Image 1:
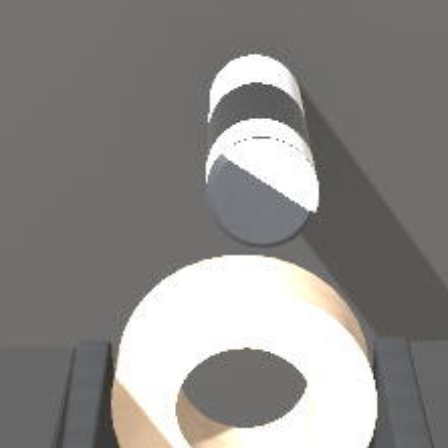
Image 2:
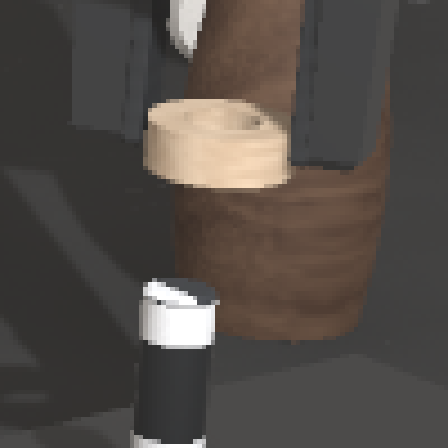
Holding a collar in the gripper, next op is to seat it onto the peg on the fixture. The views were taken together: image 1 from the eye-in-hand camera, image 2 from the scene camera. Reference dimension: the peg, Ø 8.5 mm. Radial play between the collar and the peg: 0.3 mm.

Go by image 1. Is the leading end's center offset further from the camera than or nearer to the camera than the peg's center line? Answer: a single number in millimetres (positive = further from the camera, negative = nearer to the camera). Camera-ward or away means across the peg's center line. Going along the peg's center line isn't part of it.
+8.5
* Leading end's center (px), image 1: [244, 371]
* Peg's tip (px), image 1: [262, 196]
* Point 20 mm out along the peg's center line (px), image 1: [270, 301]
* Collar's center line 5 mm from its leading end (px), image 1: [245, 404]
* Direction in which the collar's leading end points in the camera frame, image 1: [-0.09, -0.52, 0.85]
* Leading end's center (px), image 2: [218, 169]
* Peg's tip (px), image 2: [180, 287]
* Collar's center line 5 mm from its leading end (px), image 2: [222, 127]
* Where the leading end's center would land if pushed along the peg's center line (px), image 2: [210, 269]
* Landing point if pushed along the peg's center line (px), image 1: [242, 302]
